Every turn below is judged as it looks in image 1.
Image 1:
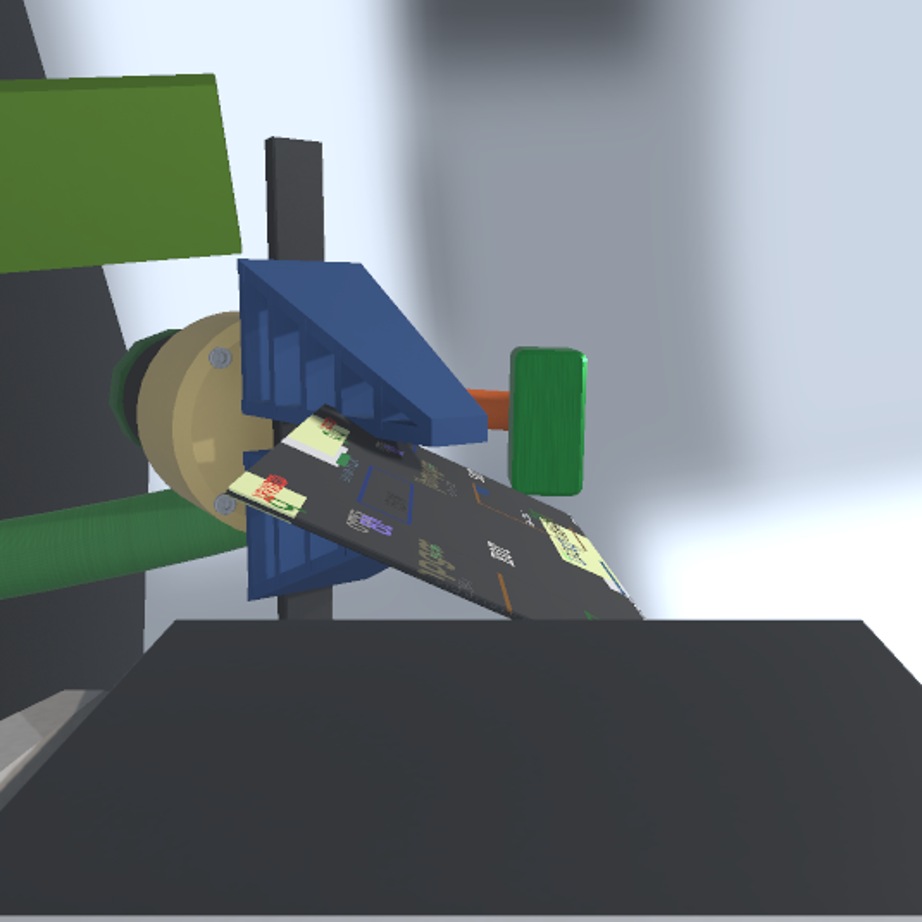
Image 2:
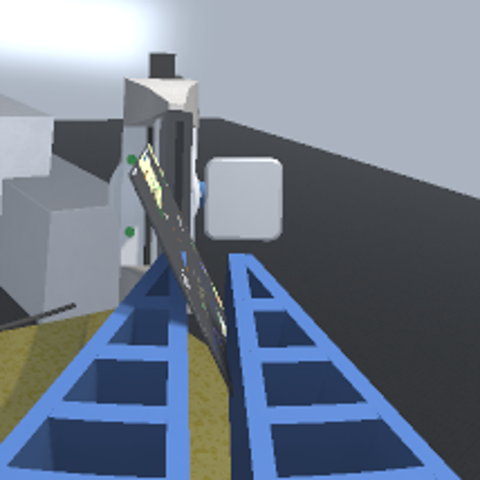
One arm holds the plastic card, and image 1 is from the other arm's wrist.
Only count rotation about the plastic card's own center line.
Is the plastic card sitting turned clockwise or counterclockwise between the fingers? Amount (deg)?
clockwise, 26°

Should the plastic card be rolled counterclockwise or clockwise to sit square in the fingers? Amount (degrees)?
counterclockwise, 26°

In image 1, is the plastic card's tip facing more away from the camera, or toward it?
toward
